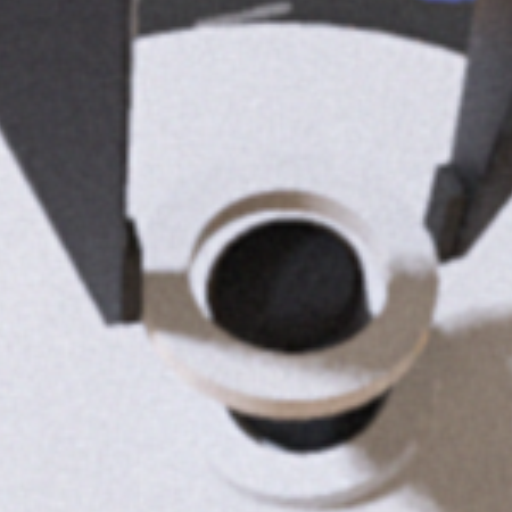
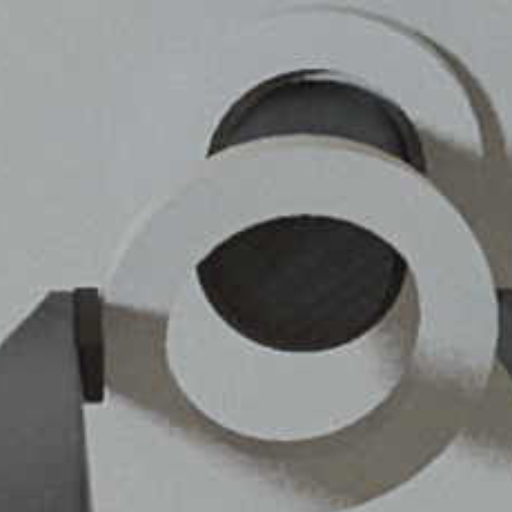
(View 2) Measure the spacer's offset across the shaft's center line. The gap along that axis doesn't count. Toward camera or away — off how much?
5 mm away from the camera.
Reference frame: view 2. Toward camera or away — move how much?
5 mm toward the camera.
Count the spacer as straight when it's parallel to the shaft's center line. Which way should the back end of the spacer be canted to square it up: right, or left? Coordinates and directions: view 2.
It should be canted left.
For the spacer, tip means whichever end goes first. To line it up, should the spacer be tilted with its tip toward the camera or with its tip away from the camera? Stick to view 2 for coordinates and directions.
Tilt it 2.2° with its tip toward the camera.
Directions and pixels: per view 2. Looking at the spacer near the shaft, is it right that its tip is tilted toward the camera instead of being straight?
No
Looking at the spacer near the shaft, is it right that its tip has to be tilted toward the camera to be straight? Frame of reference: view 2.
Yes
